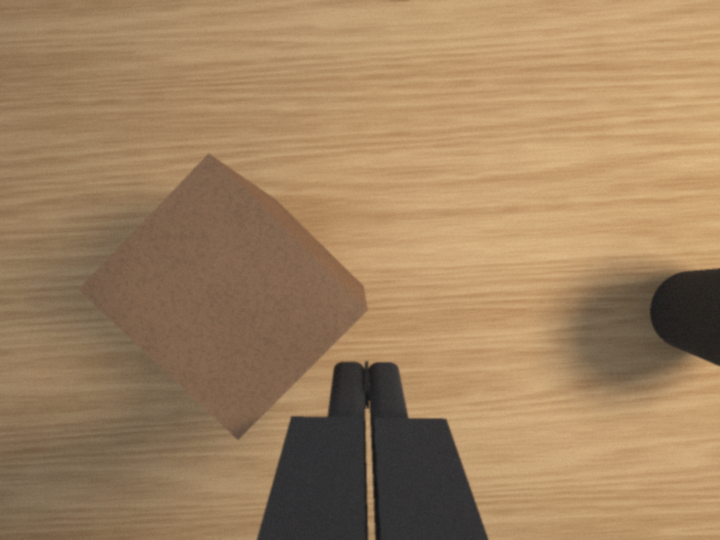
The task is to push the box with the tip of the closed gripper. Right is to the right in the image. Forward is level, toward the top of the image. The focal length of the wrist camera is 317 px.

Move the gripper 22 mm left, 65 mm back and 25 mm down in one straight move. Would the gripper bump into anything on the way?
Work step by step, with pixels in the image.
Path of the gripper's tip: (366, 369) to (324, 473)
Height above the table: 54 mm to 29 mm
Nothing is in the way.
Answer: No.

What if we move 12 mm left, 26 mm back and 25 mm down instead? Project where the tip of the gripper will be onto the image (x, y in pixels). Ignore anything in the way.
(342, 402)

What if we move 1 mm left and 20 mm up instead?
(364, 388)

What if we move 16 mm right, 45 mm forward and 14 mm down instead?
(398, 267)

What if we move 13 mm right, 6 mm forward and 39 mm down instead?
(386, 334)
